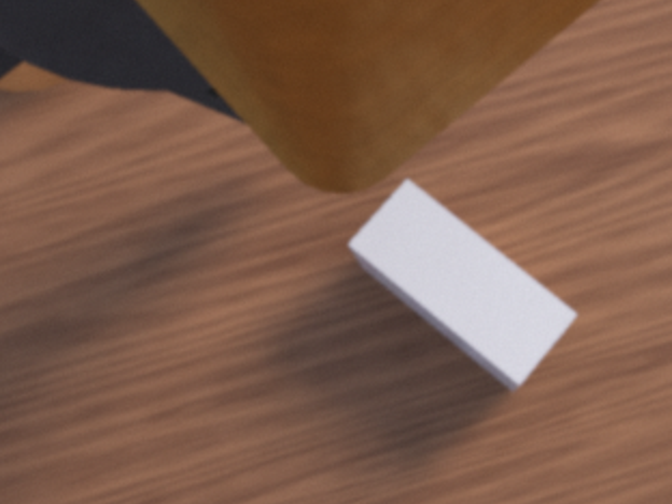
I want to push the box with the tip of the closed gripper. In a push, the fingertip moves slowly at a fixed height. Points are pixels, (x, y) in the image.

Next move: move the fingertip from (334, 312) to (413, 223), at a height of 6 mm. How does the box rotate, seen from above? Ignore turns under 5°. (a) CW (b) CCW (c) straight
a
